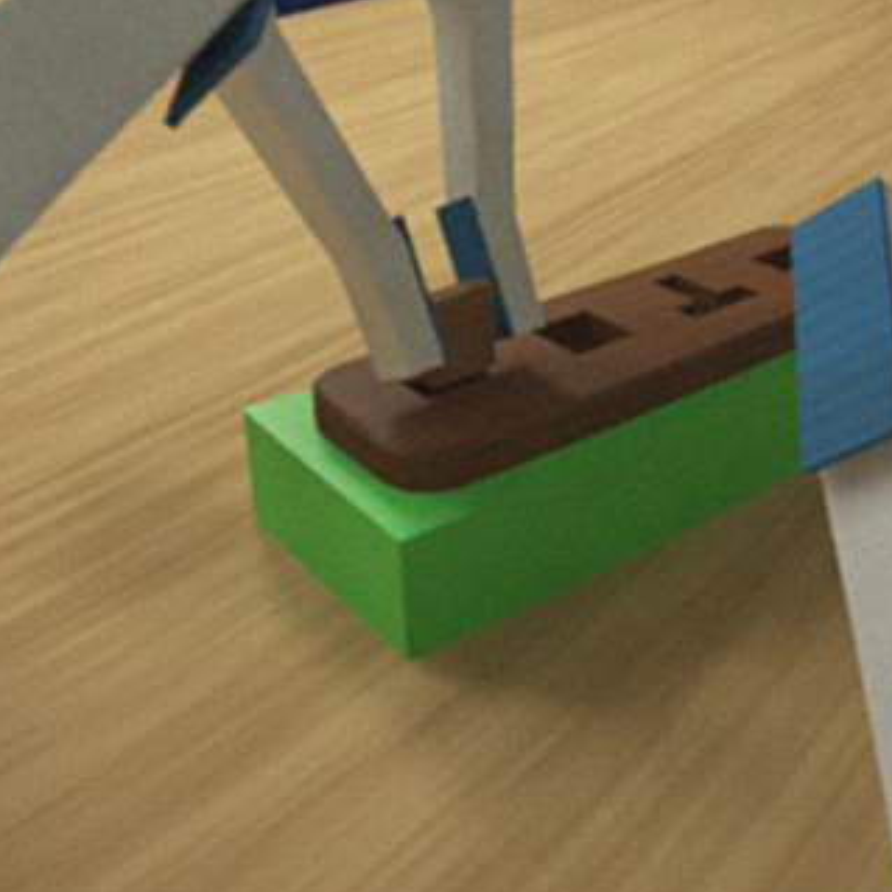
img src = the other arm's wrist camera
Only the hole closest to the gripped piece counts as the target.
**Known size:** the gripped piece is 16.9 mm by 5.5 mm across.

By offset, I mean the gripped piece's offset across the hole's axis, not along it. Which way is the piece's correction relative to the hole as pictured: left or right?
Left

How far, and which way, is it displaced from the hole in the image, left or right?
1.6 mm right

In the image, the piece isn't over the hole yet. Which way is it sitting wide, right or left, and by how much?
Right, 1.6 mm

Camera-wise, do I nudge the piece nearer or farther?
farther

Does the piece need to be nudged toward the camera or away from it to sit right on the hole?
Away from it
